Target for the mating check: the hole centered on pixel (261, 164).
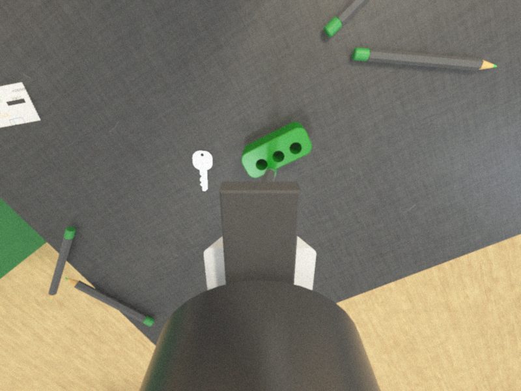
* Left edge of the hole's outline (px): (255,164)
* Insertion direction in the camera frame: [0.01, -0.41, 0.91]
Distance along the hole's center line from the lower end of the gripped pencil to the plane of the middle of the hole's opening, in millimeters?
Hard to tell at this size: roughly 0 to 19 mm. A closer look would help.
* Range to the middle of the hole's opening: 27.5 cm
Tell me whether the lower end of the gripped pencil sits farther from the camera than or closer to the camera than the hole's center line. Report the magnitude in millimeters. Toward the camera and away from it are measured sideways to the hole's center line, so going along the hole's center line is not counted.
Farther, 4.5 mm
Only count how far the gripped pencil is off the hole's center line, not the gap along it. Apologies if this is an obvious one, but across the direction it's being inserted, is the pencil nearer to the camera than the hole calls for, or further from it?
further
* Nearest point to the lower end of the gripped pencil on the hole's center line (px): (261,167)
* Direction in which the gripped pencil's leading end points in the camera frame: [0.11, -0.26, 0.96]
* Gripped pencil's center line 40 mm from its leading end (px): (268,180)
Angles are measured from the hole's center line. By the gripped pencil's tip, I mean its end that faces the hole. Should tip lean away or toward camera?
toward
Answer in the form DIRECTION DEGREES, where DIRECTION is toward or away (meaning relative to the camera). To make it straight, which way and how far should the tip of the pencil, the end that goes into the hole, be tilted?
toward 9
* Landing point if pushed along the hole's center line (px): (270,168)
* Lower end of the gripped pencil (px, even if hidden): (271,171)
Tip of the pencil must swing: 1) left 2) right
1
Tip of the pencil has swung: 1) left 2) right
2
